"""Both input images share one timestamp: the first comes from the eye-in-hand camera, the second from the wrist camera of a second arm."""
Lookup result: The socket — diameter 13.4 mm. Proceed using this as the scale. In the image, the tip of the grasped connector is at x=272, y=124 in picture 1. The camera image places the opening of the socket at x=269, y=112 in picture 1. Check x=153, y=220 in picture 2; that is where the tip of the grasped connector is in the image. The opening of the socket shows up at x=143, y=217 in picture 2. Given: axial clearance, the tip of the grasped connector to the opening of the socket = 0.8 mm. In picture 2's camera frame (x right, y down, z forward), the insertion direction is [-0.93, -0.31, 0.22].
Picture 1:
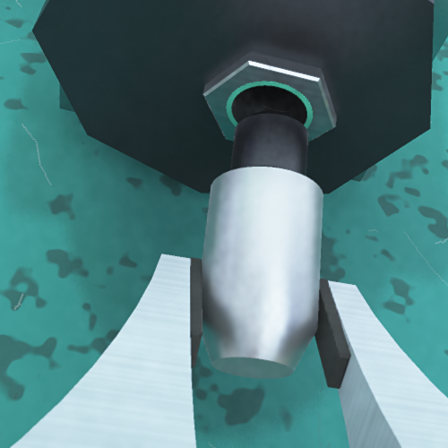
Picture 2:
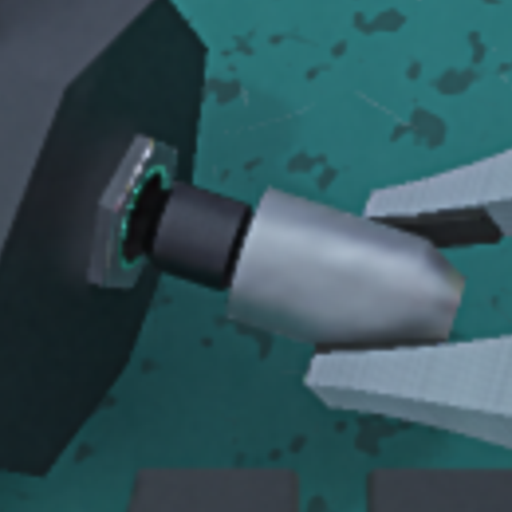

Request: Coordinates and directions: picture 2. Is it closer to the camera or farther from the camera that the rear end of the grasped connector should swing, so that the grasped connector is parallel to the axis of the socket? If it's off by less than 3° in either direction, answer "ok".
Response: Closer
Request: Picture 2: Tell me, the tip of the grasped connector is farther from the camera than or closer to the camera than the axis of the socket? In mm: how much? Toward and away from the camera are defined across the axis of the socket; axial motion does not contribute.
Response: 2.4 mm farther
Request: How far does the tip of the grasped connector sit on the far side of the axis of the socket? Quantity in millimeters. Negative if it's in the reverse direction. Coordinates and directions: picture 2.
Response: 2.4
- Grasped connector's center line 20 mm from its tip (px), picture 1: x=263, y=226
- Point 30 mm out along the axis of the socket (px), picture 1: x=244, y=257
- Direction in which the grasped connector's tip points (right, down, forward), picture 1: [0.12, -0.89, 0.44]
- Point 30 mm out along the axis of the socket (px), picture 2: x=345, y=287
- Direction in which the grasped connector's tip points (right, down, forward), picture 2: [-0.95, -0.31, 0.06]
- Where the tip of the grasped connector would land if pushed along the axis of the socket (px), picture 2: x=148, y=218
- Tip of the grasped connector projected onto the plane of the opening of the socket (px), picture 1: x=272, y=121
